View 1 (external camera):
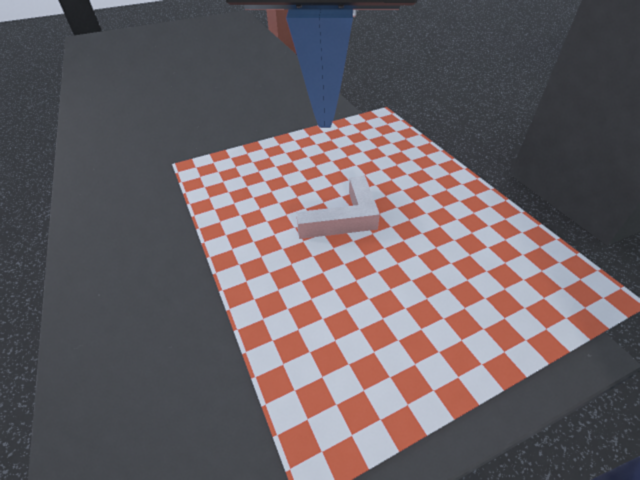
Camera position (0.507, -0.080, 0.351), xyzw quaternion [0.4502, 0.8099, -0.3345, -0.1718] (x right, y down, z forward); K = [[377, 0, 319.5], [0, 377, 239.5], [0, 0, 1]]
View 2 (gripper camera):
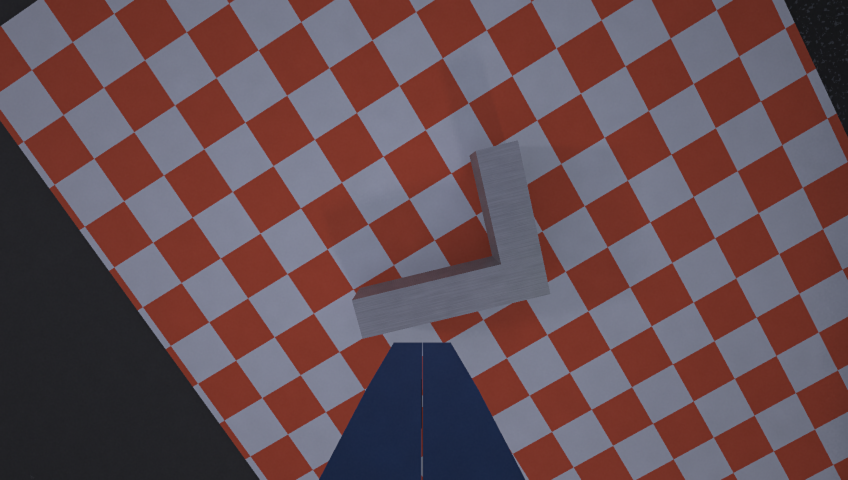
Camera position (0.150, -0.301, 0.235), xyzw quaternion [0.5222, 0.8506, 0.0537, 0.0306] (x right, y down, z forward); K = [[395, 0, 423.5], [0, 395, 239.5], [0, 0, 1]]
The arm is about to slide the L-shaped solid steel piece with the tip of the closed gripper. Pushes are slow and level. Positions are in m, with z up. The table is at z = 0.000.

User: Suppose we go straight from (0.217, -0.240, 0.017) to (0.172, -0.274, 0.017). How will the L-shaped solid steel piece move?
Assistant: It slides, and turns clockwise by about 25° (seen from above).

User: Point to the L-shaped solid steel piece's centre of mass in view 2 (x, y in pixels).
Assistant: (469, 258)
